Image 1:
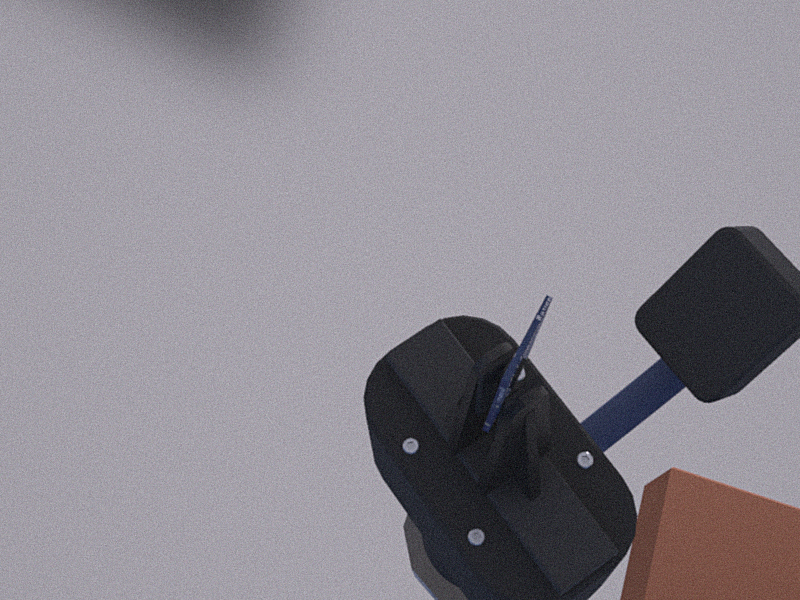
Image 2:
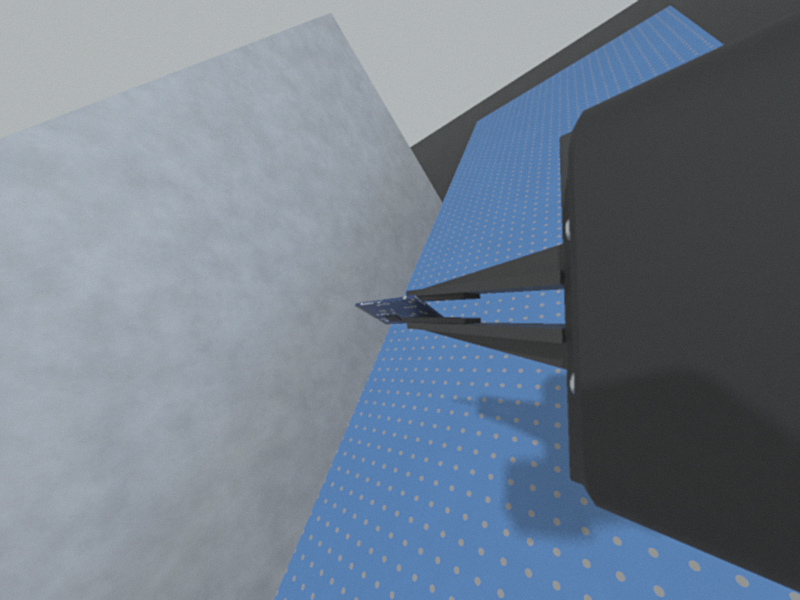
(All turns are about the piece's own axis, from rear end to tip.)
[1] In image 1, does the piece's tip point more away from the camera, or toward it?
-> toward
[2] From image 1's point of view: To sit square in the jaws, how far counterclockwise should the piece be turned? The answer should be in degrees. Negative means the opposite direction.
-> -27
